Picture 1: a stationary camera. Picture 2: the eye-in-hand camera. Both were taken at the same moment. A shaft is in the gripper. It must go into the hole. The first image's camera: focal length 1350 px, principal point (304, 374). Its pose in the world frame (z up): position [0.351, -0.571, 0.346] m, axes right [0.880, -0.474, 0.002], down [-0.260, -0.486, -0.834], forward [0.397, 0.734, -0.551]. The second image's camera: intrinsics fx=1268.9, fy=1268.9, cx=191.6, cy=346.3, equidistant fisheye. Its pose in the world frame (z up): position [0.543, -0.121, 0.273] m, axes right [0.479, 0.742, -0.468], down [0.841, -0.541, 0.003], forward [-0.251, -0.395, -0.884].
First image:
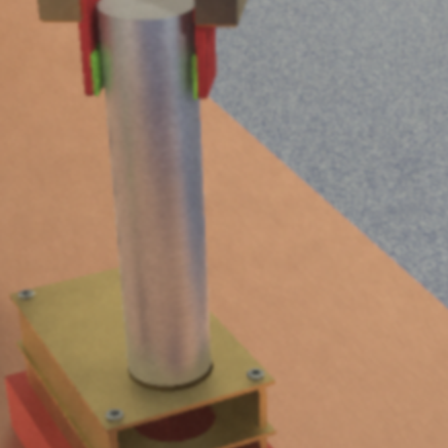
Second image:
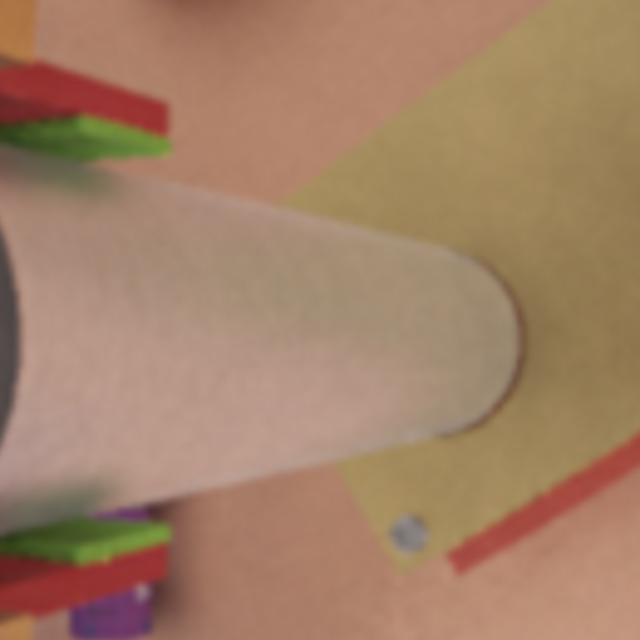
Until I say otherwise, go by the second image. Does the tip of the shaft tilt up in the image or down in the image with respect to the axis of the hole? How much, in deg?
0°
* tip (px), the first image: (169, 362)
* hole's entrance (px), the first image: (170, 367)
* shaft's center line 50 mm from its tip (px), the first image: (162, 244)
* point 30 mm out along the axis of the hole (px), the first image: (166, 298)
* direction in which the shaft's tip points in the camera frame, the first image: [0.00, 0.84, 0.55]
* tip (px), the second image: (428, 341)
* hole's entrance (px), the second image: (432, 342)
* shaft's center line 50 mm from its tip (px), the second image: (314, 340)
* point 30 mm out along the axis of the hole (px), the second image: (372, 342)
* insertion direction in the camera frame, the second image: [0.47, 0.00, 0.88]
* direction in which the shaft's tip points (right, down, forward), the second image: [0.47, 0.00, 0.88]
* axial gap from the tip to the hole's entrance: 2.3 mm
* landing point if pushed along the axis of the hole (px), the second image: (432, 341)
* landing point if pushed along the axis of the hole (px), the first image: (169, 367)
